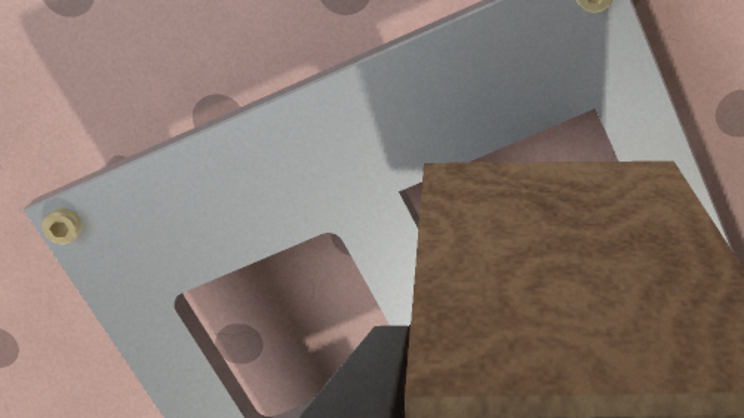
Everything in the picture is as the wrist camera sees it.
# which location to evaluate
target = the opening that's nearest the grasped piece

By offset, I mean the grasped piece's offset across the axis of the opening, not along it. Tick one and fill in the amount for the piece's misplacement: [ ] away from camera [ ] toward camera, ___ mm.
Toward camera, 6.4 mm
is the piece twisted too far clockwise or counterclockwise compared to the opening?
clockwise
